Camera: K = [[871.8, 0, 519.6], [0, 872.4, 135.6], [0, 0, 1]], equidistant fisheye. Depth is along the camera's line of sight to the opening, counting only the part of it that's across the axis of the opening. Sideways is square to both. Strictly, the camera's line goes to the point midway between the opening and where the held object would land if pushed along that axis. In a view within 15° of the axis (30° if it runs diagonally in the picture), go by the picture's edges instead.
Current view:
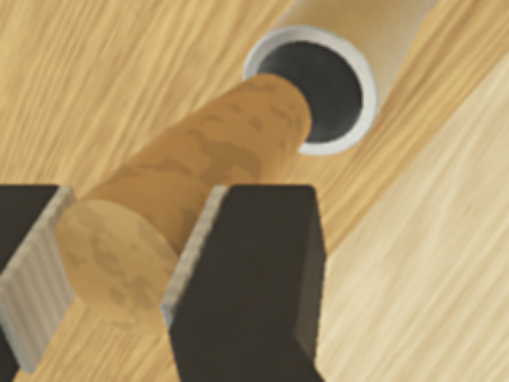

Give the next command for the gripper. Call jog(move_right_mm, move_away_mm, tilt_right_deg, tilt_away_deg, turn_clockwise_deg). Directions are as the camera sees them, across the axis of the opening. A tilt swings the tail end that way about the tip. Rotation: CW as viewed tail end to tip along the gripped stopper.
jog(2.8, -2.2, 6, -1, 0)

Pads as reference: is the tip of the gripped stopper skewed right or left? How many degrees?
right, 11°

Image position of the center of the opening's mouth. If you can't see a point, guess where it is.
(308, 93)

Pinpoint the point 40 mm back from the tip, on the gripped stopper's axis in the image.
(122, 267)

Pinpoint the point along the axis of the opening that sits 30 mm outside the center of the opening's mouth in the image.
(238, 202)

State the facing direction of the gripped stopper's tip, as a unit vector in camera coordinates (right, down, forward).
[0.16, -0.42, 0.89]

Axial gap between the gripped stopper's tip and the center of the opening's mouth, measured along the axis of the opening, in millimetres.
6.8 mm

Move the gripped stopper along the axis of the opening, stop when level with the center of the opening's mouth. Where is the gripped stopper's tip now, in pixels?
(285, 93)
